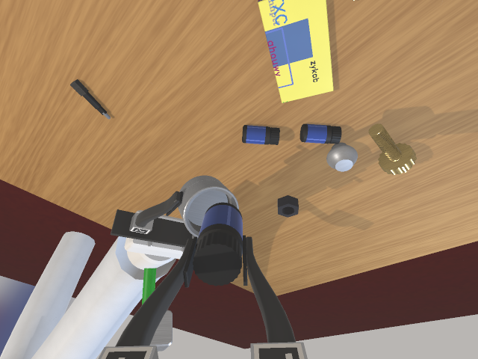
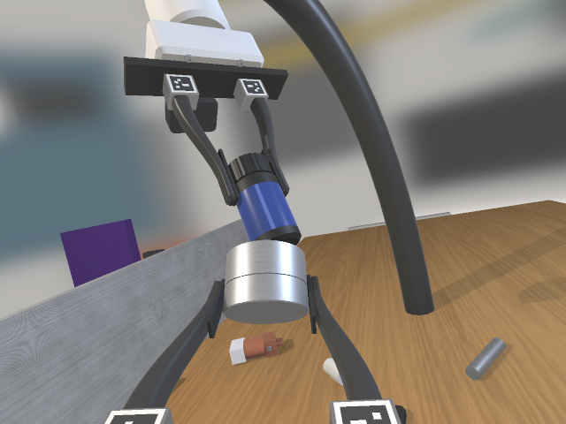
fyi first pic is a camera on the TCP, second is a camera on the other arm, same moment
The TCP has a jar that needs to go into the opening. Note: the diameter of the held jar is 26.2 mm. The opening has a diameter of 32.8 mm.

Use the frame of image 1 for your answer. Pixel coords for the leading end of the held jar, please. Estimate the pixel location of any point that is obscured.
(223, 218)
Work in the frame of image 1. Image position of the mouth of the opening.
(212, 213)
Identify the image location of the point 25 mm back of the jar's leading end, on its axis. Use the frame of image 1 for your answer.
(220, 237)
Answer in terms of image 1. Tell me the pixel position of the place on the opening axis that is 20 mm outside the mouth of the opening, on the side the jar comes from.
(220, 226)
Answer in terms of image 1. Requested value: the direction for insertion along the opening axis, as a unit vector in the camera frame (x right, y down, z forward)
[-0.35, -0.28, 0.89]
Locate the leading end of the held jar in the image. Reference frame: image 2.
(279, 248)
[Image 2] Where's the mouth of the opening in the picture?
(266, 257)
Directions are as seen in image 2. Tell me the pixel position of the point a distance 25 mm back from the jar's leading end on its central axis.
(263, 207)
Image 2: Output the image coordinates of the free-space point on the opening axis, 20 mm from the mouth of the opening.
(265, 223)
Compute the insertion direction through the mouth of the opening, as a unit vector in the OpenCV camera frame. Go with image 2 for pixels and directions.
[0.03, 0.85, -0.53]
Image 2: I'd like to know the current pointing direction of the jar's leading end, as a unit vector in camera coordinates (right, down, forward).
[0.36, 0.85, -0.39]
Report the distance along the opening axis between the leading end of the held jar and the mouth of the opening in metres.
0.0047 m
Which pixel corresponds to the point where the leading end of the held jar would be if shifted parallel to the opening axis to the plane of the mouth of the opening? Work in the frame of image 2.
(279, 256)
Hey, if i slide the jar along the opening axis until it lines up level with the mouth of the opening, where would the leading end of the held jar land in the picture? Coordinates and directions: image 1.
(221, 216)
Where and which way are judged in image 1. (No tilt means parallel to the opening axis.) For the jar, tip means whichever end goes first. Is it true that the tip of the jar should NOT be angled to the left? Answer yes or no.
no
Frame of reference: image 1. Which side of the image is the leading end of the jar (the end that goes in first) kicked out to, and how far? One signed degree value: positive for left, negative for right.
-20.8°
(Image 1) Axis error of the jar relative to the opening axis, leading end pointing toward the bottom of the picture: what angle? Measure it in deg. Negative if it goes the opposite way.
-0.4
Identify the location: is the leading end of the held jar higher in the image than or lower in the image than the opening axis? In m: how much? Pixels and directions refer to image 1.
Lower, 0.0028 m
